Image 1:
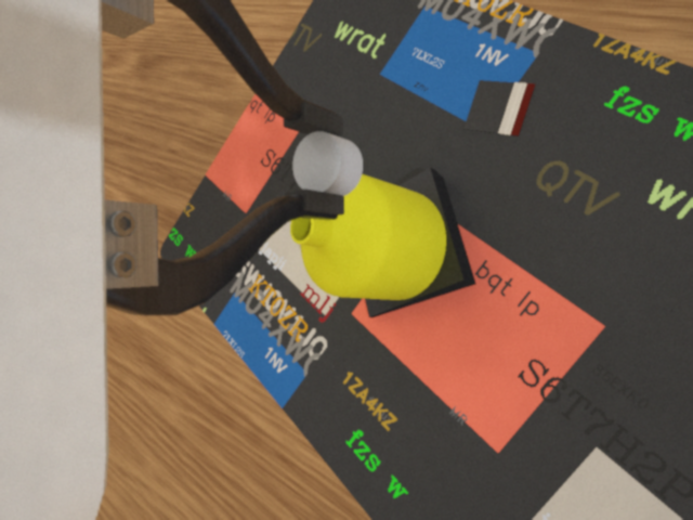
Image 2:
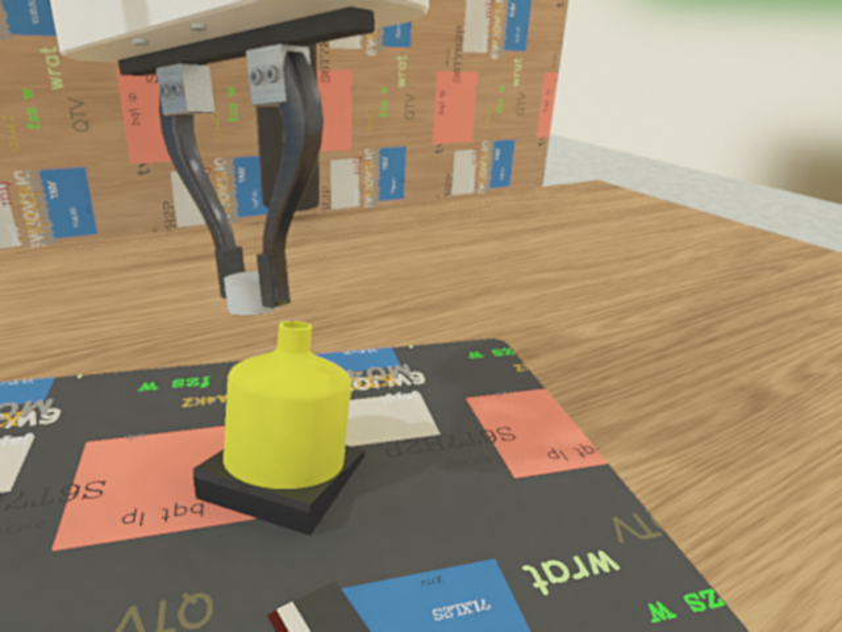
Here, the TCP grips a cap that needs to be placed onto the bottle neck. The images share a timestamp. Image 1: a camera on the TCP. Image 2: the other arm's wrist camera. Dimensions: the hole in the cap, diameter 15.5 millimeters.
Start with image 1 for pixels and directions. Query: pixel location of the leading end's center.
[339, 168]
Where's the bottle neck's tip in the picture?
[301, 226]
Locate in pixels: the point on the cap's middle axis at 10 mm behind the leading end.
[321, 163]
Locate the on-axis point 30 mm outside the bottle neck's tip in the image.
[239, 214]
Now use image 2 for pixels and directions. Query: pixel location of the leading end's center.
[255, 308]
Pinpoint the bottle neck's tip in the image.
[295, 325]
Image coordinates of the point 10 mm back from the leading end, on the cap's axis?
[252, 283]
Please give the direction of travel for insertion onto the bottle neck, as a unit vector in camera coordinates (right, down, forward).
[-0.13, 0.96, 0.23]
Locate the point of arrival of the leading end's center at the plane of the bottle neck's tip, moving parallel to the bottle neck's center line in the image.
[252, 345]
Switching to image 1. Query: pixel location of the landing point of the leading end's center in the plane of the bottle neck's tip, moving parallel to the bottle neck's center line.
[367, 177]
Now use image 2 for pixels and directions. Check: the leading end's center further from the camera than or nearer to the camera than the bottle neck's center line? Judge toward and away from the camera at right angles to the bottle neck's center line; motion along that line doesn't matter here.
nearer
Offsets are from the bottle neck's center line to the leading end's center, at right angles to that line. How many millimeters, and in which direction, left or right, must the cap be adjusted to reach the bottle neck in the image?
16.9 mm, right
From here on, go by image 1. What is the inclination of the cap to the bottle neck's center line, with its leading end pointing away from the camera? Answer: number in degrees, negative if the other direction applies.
+9
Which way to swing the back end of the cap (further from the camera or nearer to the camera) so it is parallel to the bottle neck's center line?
further
